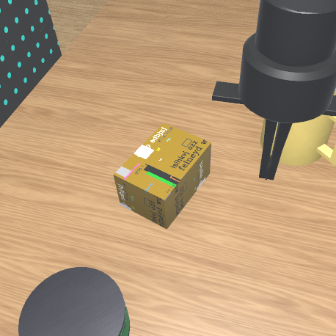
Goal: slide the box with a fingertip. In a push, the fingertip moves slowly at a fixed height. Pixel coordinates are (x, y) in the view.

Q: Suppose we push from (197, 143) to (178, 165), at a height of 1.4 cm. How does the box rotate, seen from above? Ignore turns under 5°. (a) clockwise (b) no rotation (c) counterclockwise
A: b
